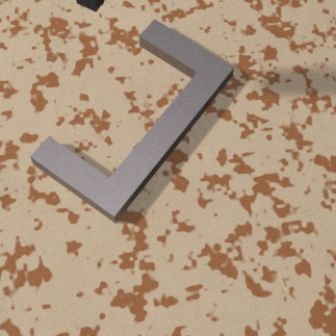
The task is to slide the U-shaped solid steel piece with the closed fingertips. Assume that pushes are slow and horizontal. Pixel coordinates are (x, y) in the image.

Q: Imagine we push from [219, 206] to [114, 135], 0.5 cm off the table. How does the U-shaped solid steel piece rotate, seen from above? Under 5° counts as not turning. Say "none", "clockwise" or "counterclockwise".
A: clockwise
